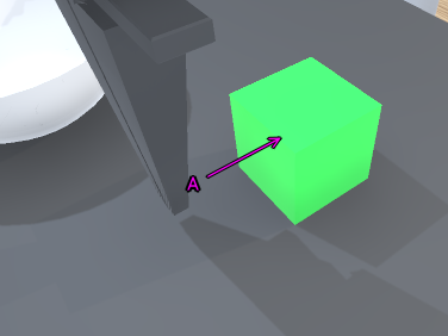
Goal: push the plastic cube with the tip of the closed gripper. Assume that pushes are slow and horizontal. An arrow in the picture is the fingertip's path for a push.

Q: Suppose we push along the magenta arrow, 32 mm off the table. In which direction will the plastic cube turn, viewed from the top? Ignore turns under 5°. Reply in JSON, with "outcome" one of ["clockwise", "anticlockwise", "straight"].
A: {"outcome": "straight"}
